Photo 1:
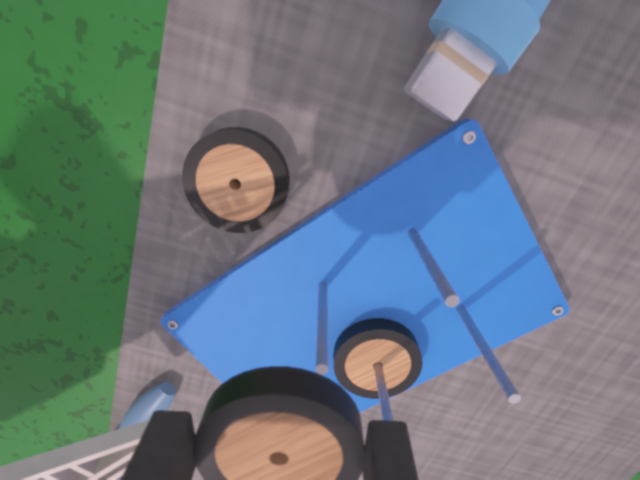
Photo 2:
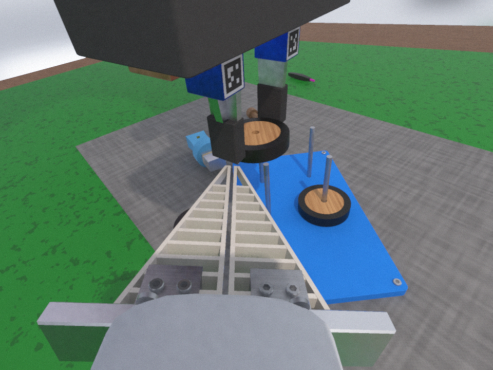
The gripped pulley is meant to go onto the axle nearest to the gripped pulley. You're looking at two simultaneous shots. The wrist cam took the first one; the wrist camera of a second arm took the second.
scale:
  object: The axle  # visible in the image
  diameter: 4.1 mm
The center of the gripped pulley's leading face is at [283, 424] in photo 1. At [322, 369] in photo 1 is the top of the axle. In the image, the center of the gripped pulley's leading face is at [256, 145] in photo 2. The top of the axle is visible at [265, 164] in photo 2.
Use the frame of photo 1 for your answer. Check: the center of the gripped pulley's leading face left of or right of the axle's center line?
Left

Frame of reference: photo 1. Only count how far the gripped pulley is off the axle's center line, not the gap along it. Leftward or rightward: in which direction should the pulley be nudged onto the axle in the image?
Rightward

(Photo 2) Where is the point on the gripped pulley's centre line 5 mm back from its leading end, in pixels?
[256, 138]

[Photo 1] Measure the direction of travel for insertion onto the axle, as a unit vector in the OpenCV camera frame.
[0.01, -0.40, 0.92]

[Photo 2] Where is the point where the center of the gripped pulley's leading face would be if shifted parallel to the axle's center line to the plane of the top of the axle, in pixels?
[258, 171]

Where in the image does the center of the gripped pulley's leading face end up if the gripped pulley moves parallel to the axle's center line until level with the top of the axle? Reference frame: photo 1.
[290, 367]

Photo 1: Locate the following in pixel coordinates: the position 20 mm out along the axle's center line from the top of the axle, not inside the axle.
[321, 422]

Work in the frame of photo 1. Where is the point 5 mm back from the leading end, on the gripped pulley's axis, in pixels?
[281, 441]
